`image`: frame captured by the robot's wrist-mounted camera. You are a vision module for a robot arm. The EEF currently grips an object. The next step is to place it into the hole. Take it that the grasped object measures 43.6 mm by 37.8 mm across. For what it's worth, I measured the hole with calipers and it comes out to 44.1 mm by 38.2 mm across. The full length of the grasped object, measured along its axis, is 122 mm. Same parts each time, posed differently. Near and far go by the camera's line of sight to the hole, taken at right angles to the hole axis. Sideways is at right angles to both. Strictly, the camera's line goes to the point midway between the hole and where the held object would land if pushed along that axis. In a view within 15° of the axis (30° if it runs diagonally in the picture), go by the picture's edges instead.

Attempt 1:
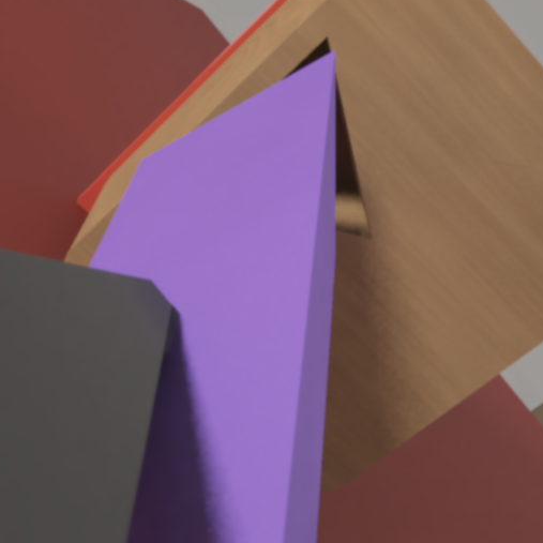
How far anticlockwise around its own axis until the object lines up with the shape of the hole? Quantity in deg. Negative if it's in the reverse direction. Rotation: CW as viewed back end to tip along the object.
12.0

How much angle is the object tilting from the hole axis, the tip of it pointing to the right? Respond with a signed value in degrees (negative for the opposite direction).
6.0

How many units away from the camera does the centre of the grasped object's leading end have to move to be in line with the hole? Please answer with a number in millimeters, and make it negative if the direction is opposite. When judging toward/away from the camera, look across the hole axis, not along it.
3

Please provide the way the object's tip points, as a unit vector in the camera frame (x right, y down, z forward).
[0.13, -0.55, 0.82]

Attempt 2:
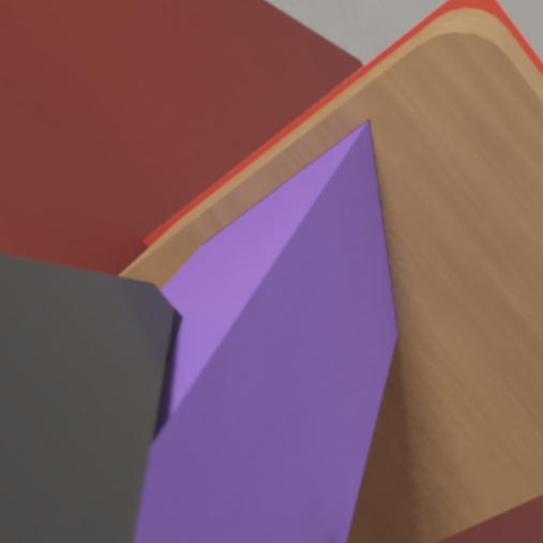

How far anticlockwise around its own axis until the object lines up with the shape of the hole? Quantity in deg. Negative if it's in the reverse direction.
0.0

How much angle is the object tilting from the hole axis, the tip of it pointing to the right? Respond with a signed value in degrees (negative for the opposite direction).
0.0

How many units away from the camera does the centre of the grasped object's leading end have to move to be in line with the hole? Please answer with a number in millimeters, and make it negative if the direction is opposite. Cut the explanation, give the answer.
0

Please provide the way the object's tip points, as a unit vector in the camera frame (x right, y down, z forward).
[0.28, -0.34, 0.90]

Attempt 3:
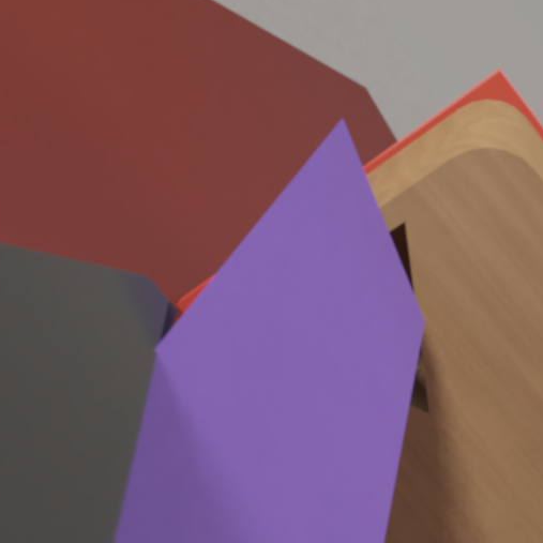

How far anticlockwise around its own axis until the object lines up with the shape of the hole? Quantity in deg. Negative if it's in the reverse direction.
-13.8

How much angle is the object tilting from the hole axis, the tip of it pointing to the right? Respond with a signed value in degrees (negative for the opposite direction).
0.5

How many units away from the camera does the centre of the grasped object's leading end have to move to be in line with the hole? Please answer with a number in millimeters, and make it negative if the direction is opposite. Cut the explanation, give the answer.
18

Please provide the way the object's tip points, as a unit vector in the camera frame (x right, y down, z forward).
[0.28, -0.34, 0.90]

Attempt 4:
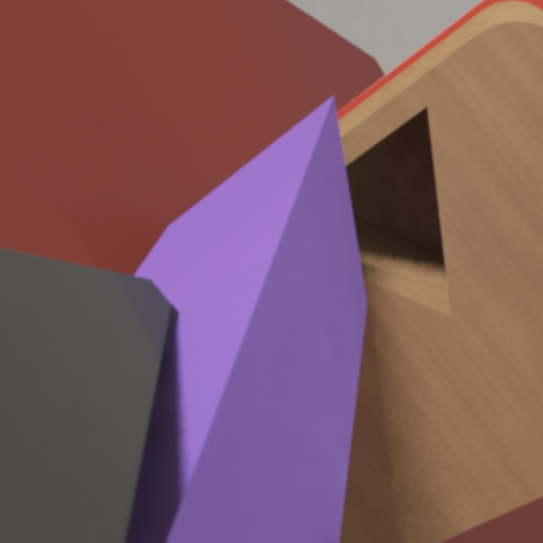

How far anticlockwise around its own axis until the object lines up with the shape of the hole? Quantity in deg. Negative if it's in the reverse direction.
0.0

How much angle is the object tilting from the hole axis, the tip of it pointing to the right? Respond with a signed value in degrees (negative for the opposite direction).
-6.0

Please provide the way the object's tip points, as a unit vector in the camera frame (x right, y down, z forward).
[0.19, -0.40, 0.89]

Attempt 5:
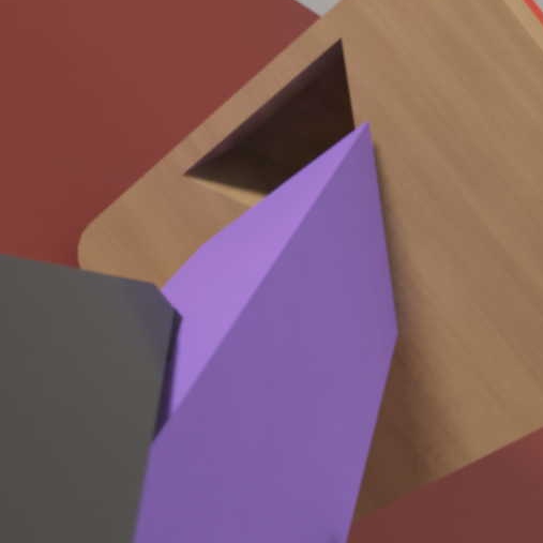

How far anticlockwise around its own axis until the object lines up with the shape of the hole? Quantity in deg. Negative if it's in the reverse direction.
1.3

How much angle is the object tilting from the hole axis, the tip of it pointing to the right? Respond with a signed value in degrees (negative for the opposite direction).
-4.1

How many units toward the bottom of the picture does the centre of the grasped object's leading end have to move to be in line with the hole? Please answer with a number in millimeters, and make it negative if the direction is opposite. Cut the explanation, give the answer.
-14

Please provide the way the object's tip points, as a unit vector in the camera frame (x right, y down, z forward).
[0.28, -0.34, 0.90]

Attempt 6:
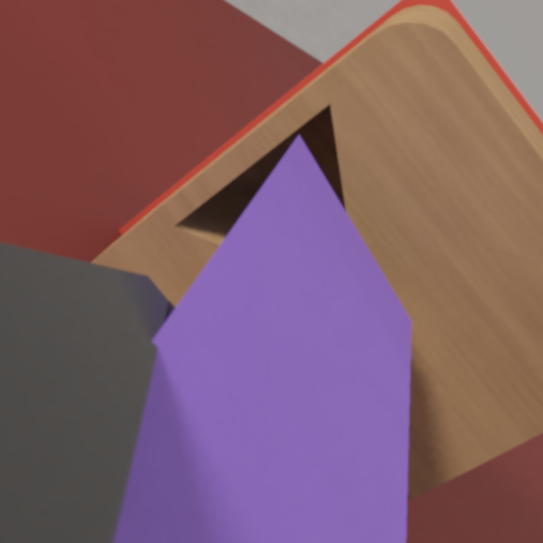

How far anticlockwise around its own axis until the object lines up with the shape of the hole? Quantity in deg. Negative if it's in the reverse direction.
-22.4

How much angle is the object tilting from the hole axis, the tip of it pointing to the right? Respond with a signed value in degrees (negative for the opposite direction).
-1.8

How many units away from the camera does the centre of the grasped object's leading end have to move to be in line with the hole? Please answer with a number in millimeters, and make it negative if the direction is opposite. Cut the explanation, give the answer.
-2

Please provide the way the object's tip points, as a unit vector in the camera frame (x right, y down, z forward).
[0.20, -0.31, 0.93]

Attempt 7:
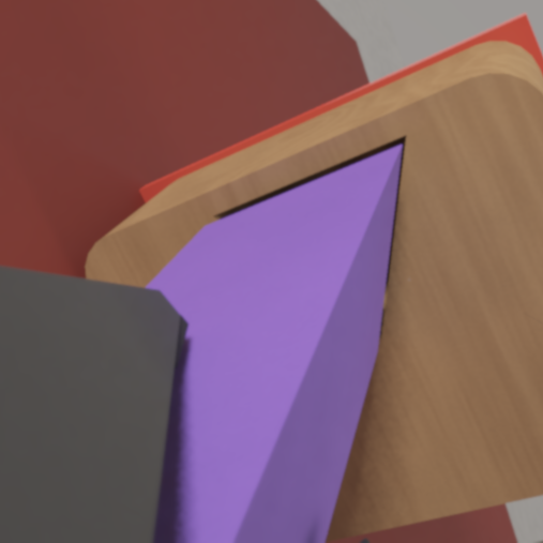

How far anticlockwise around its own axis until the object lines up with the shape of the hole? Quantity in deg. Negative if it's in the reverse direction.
0.0

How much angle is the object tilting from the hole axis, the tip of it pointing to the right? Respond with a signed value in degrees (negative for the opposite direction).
-0.1

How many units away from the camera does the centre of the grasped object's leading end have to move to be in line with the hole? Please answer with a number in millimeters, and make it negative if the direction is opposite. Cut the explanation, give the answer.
0

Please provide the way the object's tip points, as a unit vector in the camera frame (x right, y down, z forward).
[0.28, -0.34, 0.90]

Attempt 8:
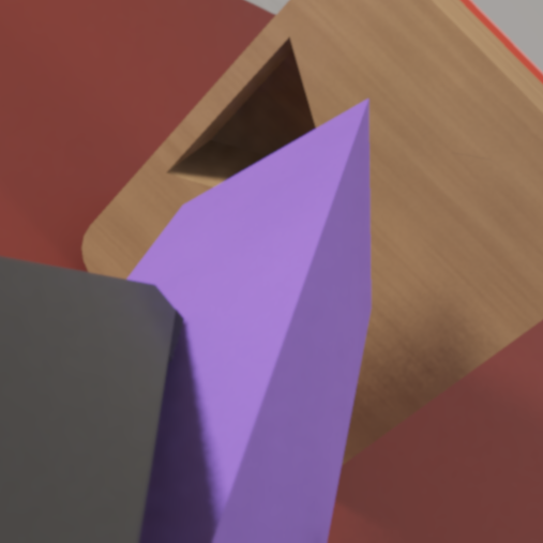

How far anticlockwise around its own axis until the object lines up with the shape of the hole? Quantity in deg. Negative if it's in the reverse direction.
14.8

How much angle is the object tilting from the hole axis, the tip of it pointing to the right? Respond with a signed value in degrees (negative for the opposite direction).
-2.8

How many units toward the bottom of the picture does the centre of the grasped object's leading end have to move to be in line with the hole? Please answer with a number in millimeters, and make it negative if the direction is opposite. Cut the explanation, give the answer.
-5

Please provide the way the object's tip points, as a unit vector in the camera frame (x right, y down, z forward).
[0.23, -0.43, 0.87]
